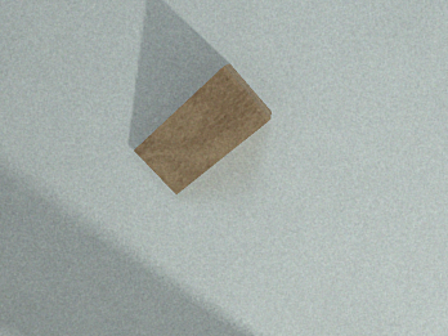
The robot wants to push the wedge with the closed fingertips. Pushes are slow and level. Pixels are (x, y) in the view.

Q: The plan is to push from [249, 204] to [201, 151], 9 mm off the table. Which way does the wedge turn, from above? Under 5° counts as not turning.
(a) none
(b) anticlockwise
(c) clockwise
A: c
